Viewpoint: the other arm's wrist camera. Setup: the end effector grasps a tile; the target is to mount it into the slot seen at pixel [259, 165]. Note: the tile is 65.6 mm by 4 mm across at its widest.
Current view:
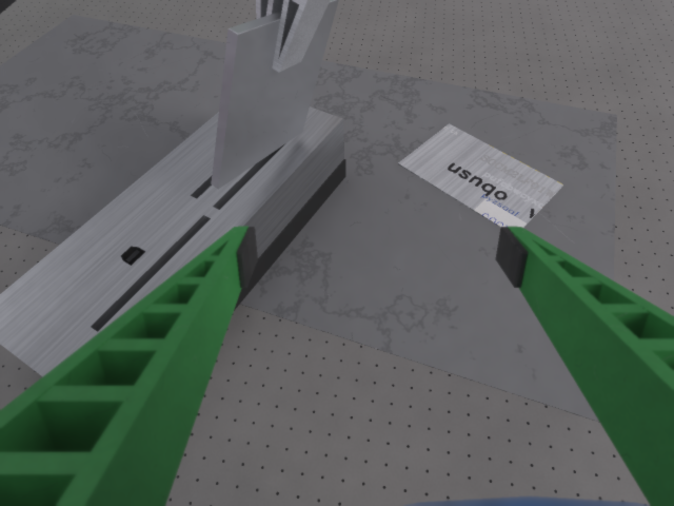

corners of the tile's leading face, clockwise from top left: (211, 184), (296, 128), (302, 132), (218, 189)
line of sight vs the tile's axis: 52 degrees
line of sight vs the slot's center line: 48 degrees

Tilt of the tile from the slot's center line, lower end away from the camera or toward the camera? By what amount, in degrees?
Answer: 0 degrees
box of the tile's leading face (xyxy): [211, 128, 302, 189]
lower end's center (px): (261, 155)

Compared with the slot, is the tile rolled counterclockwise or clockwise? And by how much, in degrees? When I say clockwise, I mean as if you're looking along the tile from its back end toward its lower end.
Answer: 0 degrees

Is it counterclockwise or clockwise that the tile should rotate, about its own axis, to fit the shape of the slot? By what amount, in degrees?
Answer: 0 degrees
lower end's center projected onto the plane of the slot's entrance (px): (265, 173)
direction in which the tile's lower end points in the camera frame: [-0.29, 0.63, 0.72]
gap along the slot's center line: 11.5 mm
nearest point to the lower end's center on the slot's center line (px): (254, 147)

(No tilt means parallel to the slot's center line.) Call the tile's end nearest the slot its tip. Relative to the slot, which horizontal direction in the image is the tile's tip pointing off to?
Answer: Left

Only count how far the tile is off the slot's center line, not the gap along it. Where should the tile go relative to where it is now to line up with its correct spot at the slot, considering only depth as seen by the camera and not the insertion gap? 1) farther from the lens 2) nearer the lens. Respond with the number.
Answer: 1

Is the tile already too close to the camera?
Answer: Yes
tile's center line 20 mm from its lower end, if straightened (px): (253, 121)
